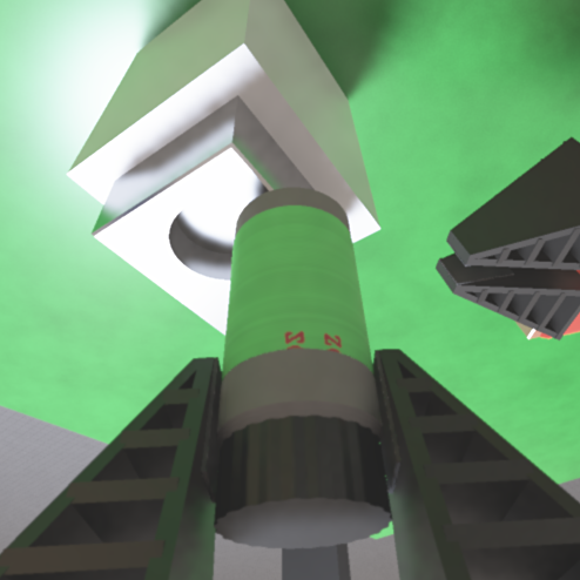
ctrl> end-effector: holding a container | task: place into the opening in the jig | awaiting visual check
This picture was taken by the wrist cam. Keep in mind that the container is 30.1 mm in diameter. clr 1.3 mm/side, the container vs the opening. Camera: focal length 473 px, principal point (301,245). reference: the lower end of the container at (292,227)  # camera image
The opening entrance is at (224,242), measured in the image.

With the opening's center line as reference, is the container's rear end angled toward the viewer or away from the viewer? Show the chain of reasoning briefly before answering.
If it were straight, the container would be seen about 40° from end-on
It's seen about 43° from end-on
Its rear end leans 43 - 40 = 3° away from the viewer, so its leading end points toward the viewer
Answer: Away
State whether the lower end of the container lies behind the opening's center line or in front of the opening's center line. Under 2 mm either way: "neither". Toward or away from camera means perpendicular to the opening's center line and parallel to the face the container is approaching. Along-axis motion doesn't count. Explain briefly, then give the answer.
Leading end at (292,227), opening at (224,242)
Gap along the axis ≈ 8.5 mm
Pushed straight in, it lands at (291,207)
Its miss has a component of 37.9 px toward the viewer
Scale that way ≈ 2.67 px/mm
Offset = 37.9 / 2.67 = 14.2 mm
Answer: In front
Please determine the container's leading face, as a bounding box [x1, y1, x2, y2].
[243, 188, 340, 260]
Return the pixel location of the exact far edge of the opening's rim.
(225,280)
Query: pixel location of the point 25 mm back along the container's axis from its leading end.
(295,302)
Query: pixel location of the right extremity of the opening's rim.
(280,244)
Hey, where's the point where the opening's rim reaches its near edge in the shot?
(224,197)
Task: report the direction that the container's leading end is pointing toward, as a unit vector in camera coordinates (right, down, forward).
[-0.04, -0.71, 0.70]
